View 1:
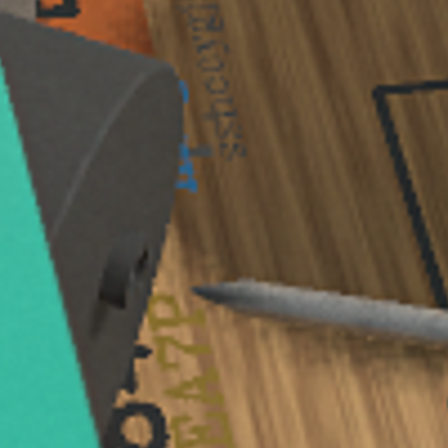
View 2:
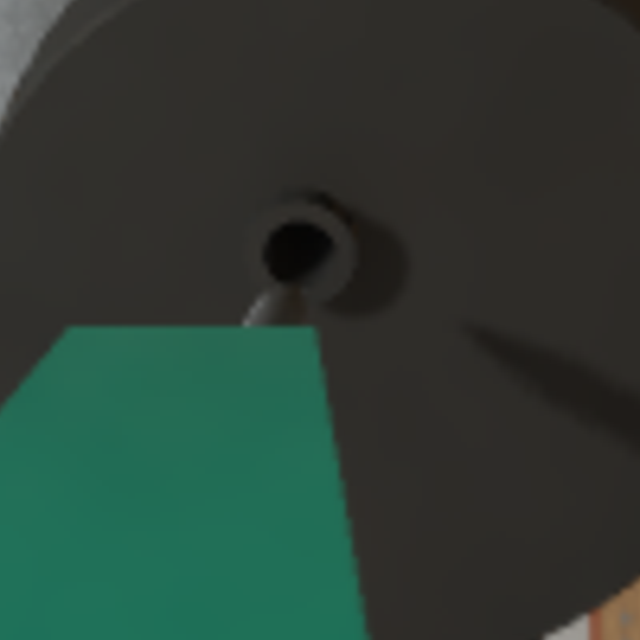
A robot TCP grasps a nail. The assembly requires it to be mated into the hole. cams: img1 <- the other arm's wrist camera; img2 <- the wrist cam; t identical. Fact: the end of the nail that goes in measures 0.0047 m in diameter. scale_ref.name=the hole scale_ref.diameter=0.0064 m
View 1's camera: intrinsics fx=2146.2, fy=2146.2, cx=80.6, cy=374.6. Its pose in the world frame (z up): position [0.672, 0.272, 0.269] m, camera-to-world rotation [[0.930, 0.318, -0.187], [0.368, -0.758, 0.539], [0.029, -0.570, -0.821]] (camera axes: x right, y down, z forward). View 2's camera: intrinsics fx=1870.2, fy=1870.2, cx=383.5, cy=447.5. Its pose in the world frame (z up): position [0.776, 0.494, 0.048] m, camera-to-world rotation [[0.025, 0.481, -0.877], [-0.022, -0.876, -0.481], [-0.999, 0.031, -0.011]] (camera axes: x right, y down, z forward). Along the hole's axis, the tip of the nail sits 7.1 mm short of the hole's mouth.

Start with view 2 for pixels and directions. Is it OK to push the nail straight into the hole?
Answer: No. Swing the nail's back end 10 degrees to the right and 3 degrees further from the camera, pivoting on its leading end. Then guide it straight in.
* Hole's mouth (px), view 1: (138, 273)
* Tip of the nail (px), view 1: (190, 289)
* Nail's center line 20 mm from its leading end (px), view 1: (346, 314)
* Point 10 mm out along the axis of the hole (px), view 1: (212, 298)
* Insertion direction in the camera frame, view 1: [-0.93, -0.32, 0.19]
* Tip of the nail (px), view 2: (296, 288)
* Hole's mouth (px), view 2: (299, 255)
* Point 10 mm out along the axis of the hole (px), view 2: (298, 302)
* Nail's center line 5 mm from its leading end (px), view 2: (284, 308)
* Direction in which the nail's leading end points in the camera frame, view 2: [0.14, -0.41, 0.90]
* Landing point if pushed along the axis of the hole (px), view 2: (297, 255)
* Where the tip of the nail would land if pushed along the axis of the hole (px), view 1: (138, 272)
